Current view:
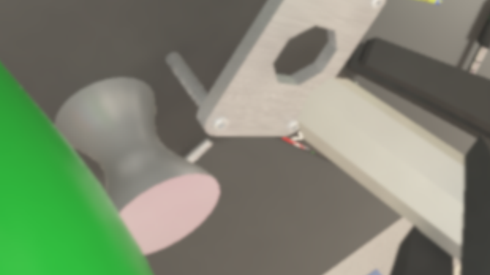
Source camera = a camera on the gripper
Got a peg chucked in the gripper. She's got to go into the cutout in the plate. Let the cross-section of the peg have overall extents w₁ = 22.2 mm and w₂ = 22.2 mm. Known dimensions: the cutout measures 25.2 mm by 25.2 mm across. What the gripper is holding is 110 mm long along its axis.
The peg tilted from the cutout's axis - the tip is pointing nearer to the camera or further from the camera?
further
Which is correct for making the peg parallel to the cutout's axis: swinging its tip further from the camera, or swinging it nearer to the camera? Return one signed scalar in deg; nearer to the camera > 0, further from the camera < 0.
4
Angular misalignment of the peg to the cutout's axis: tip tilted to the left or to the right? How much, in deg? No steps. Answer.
left, 10 degrees
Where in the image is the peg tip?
(326,108)
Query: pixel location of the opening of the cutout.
(306,56)
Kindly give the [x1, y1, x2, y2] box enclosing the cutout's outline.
[273, 26, 337, 85]
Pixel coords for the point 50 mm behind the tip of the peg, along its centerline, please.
(440,190)
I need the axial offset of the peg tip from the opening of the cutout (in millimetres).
22.2 mm
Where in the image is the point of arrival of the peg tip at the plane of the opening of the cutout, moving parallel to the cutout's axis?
(290,68)
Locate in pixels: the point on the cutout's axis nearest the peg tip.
(342,94)
